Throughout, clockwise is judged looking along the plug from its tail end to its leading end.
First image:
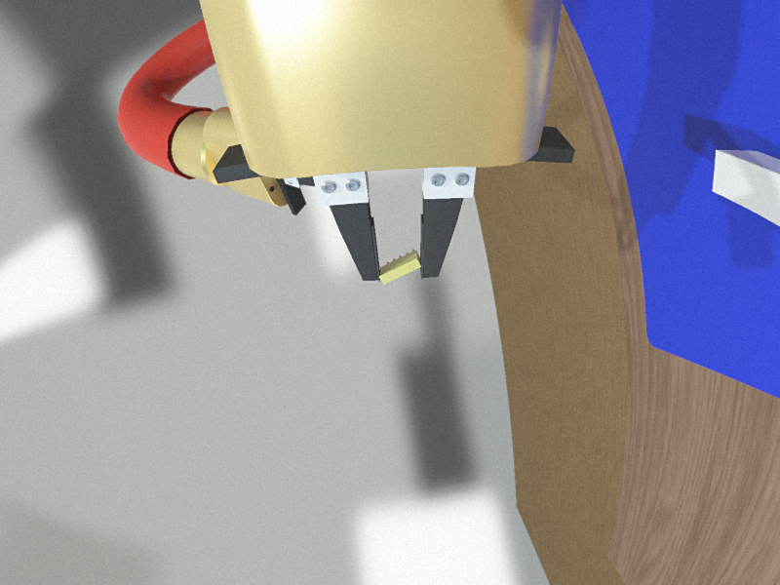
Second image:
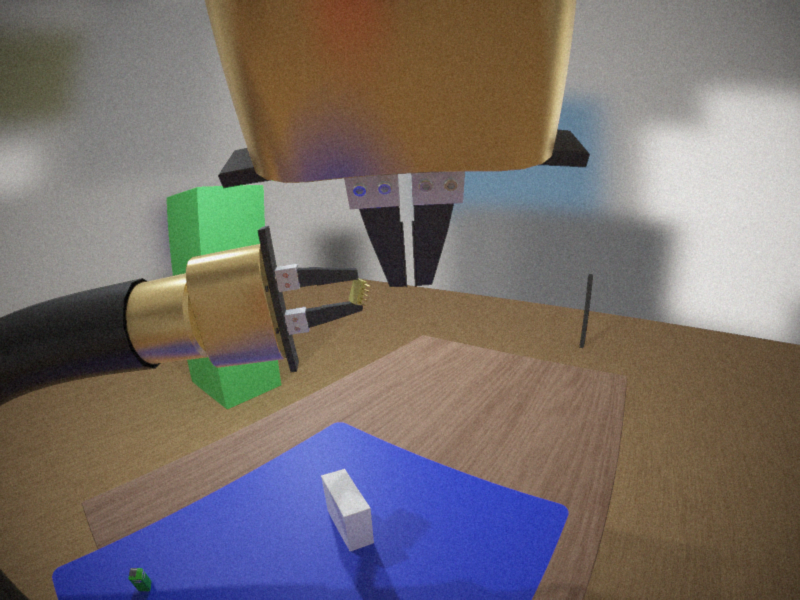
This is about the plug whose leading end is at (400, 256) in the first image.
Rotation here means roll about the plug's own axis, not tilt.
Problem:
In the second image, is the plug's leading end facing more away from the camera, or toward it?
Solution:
toward
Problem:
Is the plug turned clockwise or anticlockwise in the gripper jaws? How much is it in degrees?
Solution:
anticlockwise, 24°
